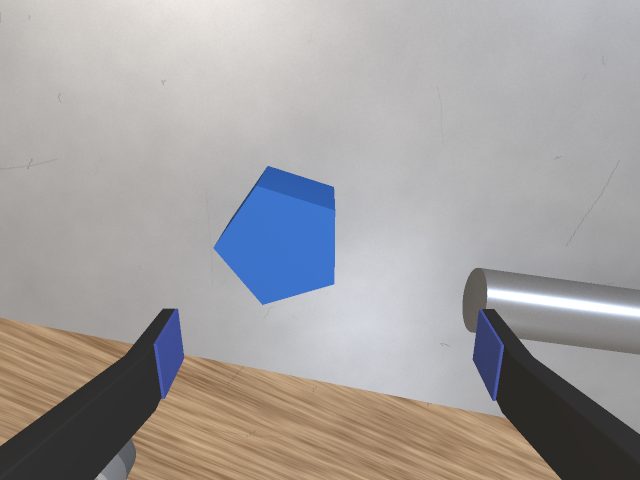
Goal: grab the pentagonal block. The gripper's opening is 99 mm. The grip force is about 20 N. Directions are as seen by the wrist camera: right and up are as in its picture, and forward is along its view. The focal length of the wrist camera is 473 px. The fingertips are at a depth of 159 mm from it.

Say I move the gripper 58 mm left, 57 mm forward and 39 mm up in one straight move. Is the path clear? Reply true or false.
false
